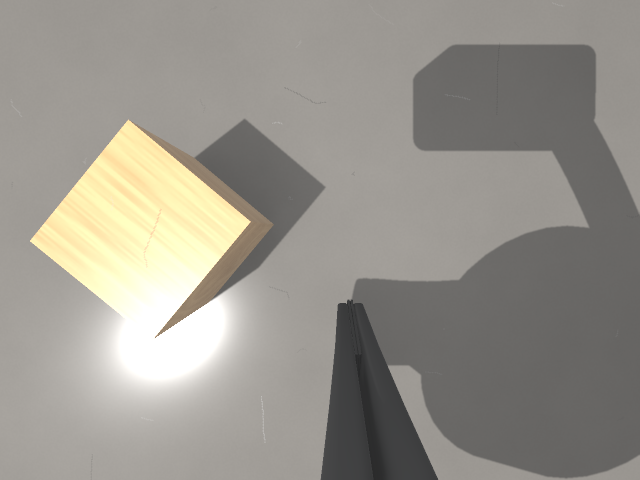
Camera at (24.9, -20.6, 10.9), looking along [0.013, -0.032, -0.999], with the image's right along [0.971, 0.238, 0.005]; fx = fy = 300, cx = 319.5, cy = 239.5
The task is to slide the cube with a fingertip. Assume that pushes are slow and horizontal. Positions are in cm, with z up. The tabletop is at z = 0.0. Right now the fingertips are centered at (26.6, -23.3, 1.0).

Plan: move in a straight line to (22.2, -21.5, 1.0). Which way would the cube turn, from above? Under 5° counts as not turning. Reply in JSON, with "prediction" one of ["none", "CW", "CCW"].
{"prediction": "CCW"}

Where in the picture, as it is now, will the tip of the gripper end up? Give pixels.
(232, 236)
